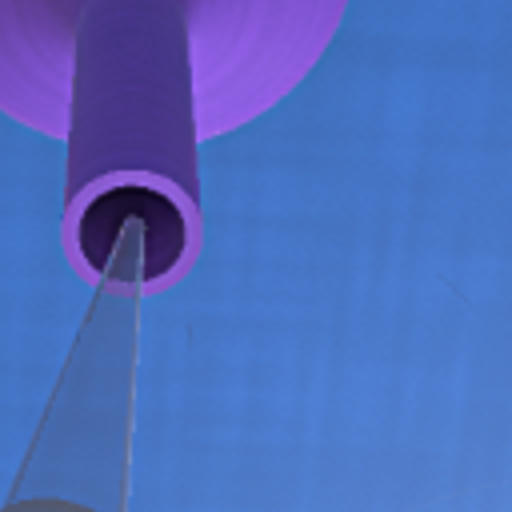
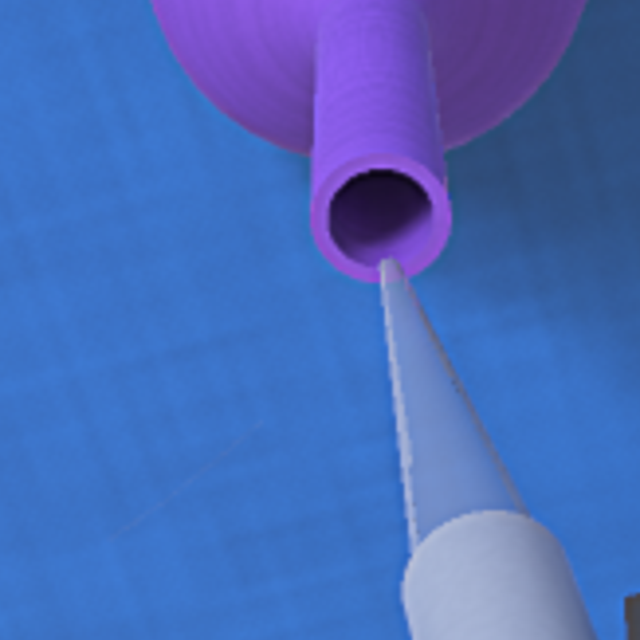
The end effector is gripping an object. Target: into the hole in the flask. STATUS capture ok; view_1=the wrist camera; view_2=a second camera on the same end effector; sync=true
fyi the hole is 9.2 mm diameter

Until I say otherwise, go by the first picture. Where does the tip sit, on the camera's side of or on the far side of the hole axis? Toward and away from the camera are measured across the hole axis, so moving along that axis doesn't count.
Camera's side

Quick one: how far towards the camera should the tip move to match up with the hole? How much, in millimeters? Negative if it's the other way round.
-2.7

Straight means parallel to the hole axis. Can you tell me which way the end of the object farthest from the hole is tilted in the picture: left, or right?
Left
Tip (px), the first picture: [134, 226]
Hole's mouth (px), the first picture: [132, 234]
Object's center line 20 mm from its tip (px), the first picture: [108, 333]
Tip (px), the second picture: [389, 267]
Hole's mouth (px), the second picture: [380, 218]
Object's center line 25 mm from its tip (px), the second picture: [428, 394]
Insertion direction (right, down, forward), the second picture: [-0.08, -0.51, 0.86]
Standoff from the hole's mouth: 4.4 mm
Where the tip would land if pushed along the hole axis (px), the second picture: [388, 247]
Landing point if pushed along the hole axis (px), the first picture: [134, 205]

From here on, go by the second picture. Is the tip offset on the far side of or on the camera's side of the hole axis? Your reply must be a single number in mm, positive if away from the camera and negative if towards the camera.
2.7
